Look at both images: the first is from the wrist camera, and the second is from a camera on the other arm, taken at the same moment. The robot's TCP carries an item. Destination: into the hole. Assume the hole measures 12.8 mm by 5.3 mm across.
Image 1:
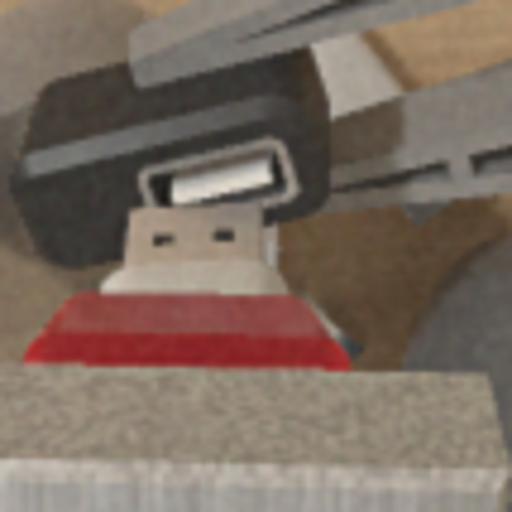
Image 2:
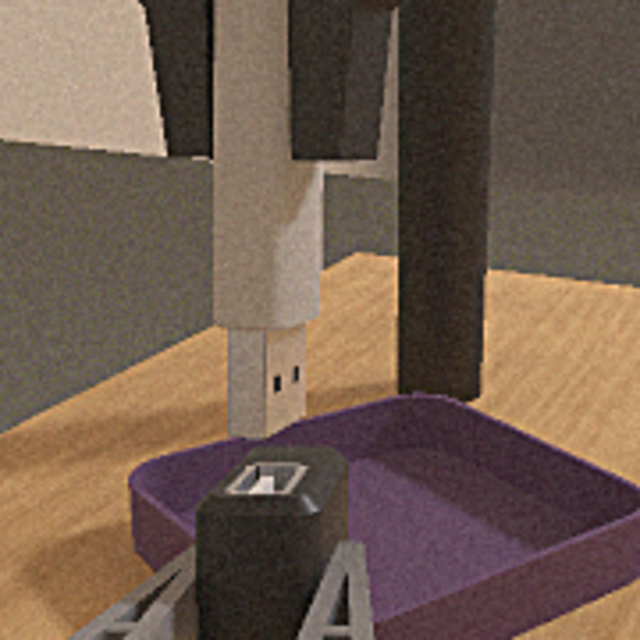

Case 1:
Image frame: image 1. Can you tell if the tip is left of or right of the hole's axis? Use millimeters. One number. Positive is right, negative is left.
-1
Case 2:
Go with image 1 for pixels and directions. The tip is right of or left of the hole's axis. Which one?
left
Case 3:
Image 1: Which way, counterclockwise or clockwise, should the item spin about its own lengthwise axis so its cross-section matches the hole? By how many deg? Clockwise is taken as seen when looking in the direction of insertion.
counterclockwise, 13°
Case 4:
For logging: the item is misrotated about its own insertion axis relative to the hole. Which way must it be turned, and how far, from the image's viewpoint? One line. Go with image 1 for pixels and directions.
counterclockwise 13 degrees
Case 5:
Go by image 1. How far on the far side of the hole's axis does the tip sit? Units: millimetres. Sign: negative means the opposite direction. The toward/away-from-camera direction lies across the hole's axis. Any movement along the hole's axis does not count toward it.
1
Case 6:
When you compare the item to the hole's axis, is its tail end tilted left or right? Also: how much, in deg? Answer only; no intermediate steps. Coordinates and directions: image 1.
right, 2°
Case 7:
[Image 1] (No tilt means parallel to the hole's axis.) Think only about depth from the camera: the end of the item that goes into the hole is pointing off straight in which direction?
Away from the camera
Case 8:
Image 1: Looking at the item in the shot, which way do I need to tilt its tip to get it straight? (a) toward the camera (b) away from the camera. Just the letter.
a
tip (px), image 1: [197, 225]
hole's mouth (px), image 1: [217, 184]
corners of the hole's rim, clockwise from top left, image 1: [145, 176], [274, 144], [291, 192], [162, 222]
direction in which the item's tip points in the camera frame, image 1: [0.06, -0.32, 0.95]
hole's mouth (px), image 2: [268, 478]
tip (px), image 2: [267, 426]
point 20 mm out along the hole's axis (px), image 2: [266, 300]
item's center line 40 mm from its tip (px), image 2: [271, 60]
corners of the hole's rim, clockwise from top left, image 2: [256, 466], [300, 466], [282, 493], [232, 492]
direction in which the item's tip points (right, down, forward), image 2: [-0.05, 0.98, 0.20]
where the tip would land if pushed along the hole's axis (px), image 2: [267, 475]
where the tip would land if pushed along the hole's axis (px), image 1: [202, 191]
